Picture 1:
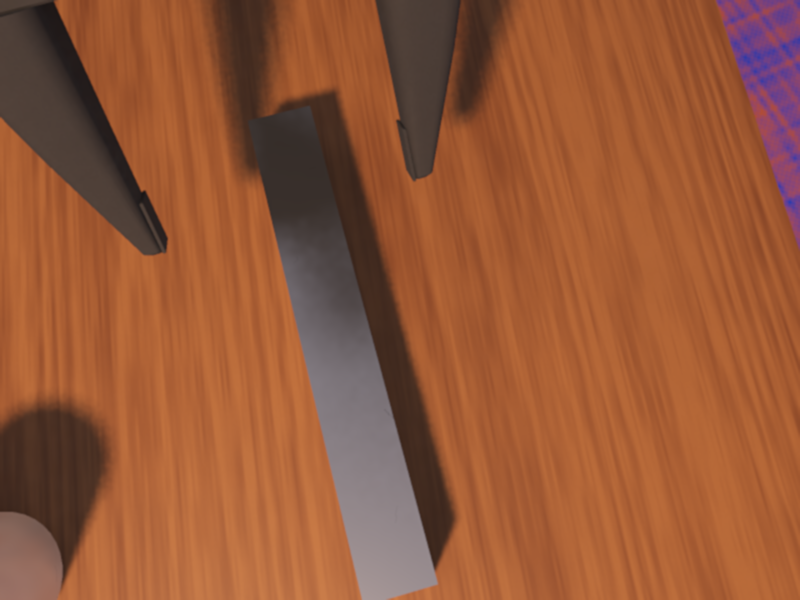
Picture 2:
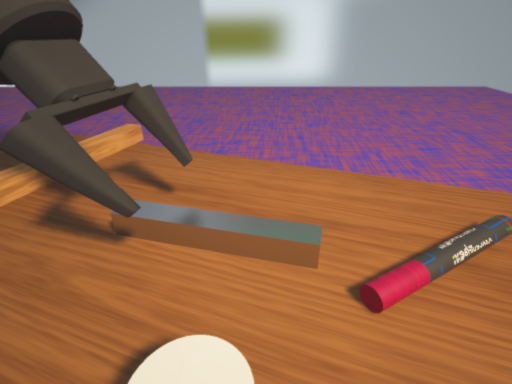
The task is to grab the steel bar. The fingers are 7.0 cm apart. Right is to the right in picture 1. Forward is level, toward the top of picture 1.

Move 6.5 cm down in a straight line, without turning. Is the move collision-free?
No.
